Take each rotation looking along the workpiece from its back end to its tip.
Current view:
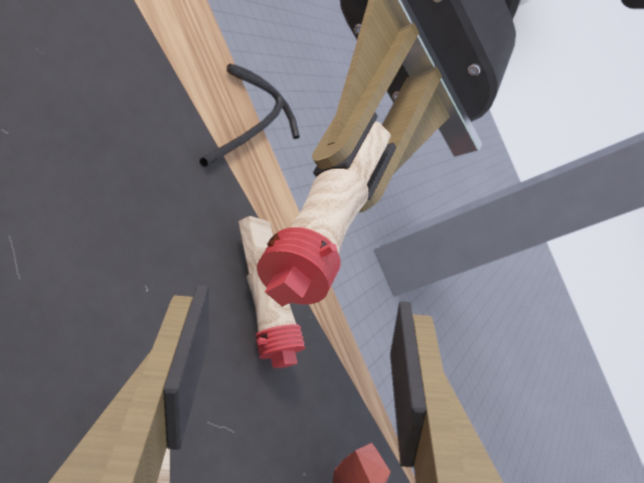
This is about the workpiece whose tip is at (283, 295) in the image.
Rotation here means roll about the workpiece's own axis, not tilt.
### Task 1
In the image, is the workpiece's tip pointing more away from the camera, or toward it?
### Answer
Toward
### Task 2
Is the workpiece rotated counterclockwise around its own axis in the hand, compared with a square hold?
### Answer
No
